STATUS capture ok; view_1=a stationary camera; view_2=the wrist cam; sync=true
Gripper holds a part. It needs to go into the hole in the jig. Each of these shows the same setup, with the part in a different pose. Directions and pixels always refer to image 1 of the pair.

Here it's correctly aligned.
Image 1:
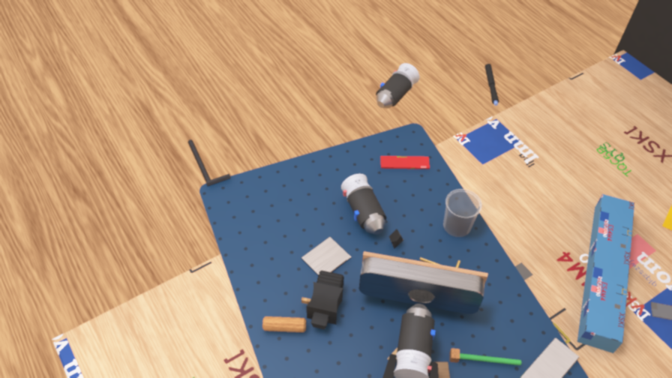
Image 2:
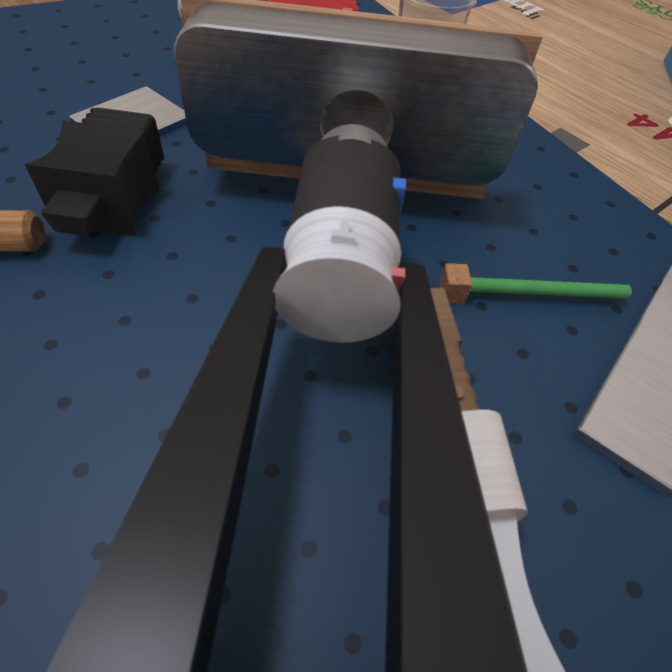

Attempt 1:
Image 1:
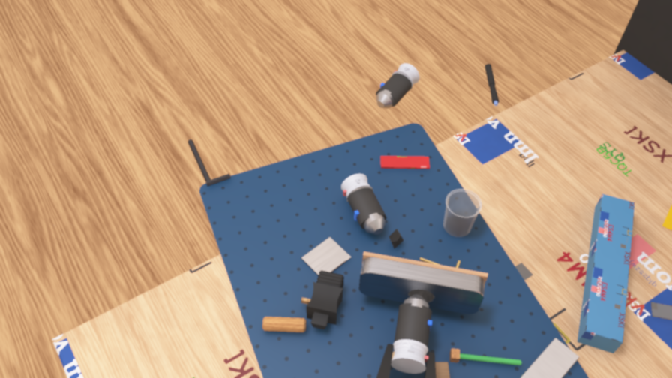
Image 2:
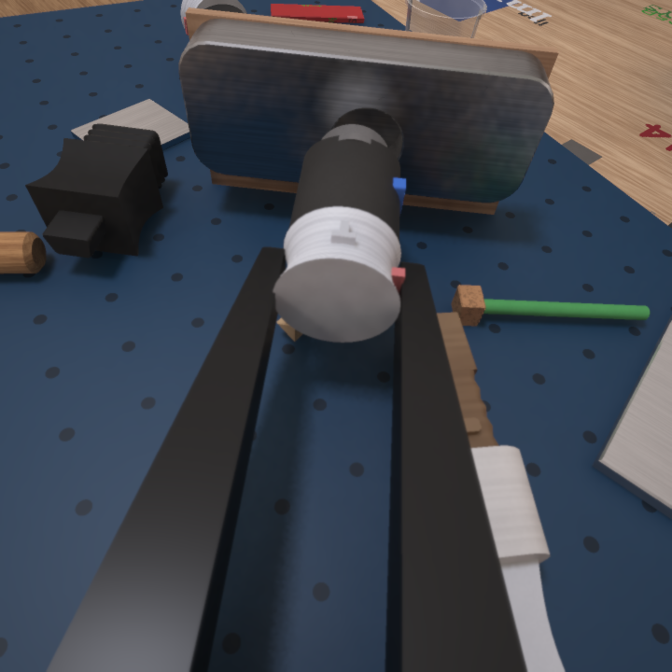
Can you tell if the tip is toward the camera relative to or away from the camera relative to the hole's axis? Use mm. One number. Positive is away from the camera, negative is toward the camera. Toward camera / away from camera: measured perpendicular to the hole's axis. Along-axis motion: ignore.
-1.1
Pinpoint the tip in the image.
(417, 297)
